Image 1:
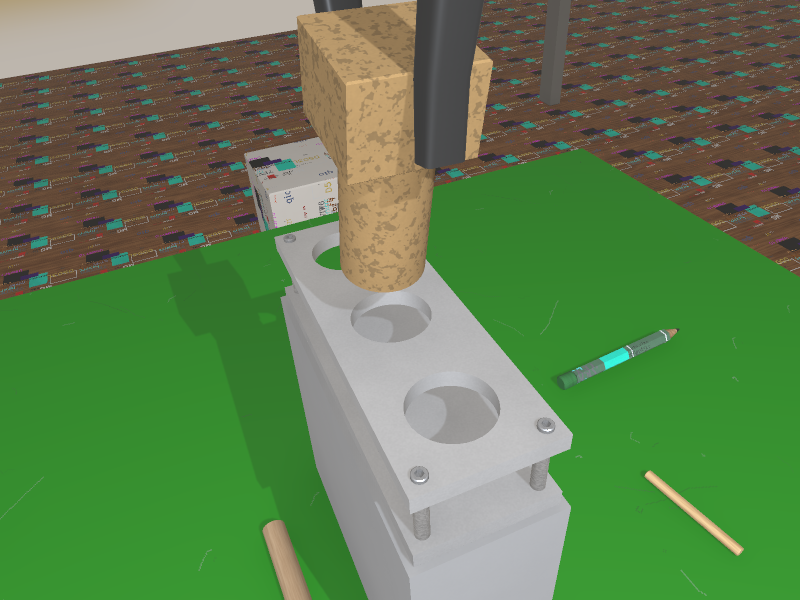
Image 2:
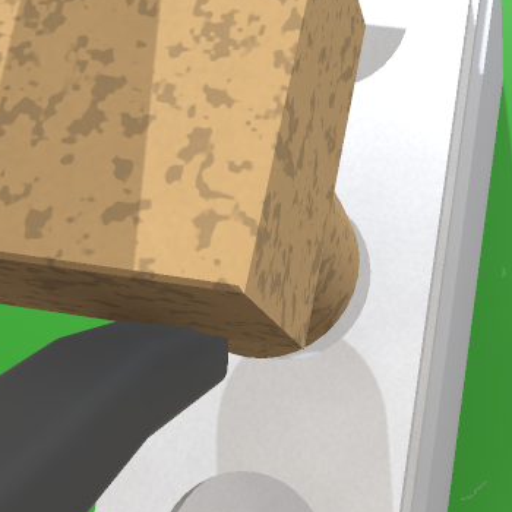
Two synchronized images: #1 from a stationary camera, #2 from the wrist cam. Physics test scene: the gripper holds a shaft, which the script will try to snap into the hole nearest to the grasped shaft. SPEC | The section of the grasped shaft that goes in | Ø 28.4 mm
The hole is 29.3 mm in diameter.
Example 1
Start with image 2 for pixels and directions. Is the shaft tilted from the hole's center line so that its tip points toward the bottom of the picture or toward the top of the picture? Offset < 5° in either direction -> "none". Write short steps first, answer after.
Tip at (266, 263)
50 mm back along its center line: (171, 155)
If it were straight, that would be at (165, 238)
The difference has a component of 84.3 px toward the top of the picture
At about 9.2 px/mm, that's 84.3 / 9.2 = 9.2 mm
Its back end leans asin(9.2 / 50) = 11° that way, so its tip points toward the bottom of the picture
So: down
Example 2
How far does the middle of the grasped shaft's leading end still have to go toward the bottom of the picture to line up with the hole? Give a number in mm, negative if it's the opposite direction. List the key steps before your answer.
Tip at (266, 263), hole at (287, 273)
Gap along the axis ≈ 24.3 mm
Pushed straight in, it lands at (297, 271)
Its miss has a component of 2.2 px toward the top of the picture
Scale that way ≈ 5.81 px/mm
Offset = 2.2 / 5.81 = 0.4 mm
So: 0.4
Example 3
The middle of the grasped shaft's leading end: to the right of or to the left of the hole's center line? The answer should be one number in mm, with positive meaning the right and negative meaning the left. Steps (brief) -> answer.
Tip at (266, 263), hole at (287, 273)
Gap along the axis ≈ 24.3 mm
Pushed straight in, it lands at (297, 271)
Its miss has a component of 10.2 px to the right
Scale that way ≈ 5.67 px/mm
Offset = 10.2 / 5.67 = 1.8 mm
So: 1.8
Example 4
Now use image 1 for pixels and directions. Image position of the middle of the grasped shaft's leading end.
(382, 261)
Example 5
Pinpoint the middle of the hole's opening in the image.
(391, 315)
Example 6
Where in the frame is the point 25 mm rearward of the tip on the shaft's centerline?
(385, 202)
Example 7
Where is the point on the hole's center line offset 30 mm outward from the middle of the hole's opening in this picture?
(385, 245)
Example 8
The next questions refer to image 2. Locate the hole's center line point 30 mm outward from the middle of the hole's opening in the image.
(246, 264)
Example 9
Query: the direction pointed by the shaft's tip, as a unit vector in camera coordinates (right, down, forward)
[0.09, 0.37, 0.92]
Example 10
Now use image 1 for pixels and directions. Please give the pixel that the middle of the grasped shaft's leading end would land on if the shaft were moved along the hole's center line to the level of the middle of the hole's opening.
(387, 317)
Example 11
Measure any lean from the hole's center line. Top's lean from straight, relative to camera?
9° toward the camera.
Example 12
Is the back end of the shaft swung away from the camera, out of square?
No
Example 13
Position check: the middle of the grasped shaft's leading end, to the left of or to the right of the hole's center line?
left
